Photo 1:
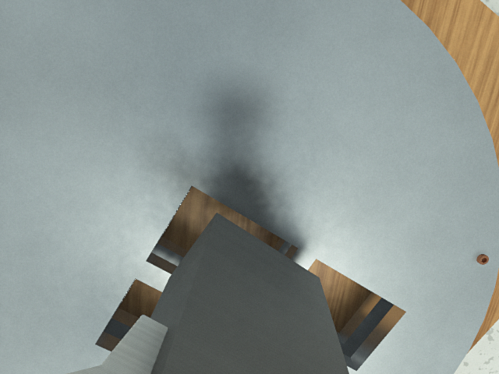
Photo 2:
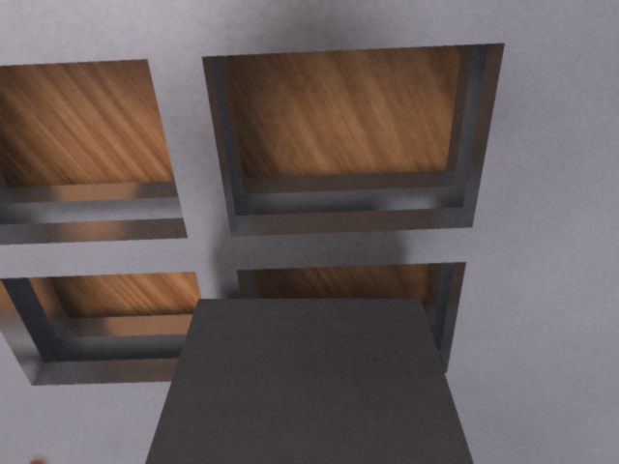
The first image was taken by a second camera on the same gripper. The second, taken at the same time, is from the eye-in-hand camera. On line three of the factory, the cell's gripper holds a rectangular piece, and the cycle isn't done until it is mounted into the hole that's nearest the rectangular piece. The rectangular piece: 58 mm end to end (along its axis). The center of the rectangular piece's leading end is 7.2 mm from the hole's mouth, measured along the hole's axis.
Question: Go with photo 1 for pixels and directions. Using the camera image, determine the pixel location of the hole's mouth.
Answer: (222, 254)

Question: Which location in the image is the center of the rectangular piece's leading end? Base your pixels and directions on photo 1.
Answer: (244, 275)

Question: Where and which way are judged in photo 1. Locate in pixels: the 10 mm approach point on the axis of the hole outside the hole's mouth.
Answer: (220, 268)

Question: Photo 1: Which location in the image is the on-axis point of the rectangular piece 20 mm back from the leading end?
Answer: (240, 319)

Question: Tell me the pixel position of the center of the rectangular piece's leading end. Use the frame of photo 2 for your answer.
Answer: (309, 355)

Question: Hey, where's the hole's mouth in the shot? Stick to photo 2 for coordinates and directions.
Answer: (350, 325)

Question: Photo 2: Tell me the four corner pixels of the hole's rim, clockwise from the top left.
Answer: (236, 269), (466, 261), (446, 373), (254, 378)

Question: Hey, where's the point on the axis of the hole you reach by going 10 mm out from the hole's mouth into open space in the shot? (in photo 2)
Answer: (354, 363)

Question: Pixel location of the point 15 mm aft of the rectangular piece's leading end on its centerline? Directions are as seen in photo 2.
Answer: (309, 414)

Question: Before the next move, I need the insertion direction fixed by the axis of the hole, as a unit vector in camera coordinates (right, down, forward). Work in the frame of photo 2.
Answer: [0.00, -0.58, 0.81]

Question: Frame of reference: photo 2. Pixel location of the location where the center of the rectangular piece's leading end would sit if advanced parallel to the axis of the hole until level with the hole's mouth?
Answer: (309, 328)

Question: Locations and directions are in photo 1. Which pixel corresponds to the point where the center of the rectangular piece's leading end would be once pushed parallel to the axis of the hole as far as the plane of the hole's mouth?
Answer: (244, 264)

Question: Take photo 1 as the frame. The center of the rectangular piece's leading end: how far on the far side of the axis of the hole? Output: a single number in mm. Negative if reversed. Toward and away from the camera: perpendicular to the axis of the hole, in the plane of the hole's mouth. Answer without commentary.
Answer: 3.9

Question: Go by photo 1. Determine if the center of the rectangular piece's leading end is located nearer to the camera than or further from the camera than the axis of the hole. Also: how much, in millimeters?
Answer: 3.9 mm further

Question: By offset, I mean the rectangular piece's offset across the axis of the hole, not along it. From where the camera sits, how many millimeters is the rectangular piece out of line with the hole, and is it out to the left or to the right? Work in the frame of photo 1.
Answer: 7.9 mm, to the right

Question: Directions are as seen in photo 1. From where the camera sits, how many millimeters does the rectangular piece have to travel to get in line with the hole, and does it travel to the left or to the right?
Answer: 7.9 mm, to the left

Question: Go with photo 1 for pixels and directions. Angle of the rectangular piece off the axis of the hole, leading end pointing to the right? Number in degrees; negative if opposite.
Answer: 3

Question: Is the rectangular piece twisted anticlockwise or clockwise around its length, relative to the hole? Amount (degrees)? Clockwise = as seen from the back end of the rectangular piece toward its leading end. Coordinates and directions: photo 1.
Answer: 2 degrees clockwise

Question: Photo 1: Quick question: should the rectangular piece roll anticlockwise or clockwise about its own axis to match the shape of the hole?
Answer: anticlockwise

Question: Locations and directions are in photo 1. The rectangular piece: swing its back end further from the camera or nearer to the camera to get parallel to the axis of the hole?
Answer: nearer

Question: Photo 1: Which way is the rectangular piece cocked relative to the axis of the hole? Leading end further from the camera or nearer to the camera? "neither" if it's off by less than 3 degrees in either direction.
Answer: nearer

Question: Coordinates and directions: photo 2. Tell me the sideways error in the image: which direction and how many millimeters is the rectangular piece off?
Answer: Left, 8.8 mm

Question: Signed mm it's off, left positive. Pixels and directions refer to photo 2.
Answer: 8.8 mm
